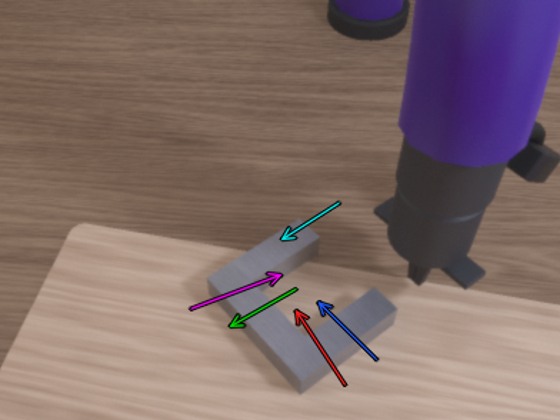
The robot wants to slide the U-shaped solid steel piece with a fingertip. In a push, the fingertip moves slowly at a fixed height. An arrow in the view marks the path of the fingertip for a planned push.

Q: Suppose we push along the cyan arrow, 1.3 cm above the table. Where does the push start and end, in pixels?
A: From (339, 203) to (282, 239)

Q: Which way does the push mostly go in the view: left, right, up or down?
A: left

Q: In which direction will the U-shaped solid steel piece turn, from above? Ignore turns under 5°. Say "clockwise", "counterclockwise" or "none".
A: counterclockwise
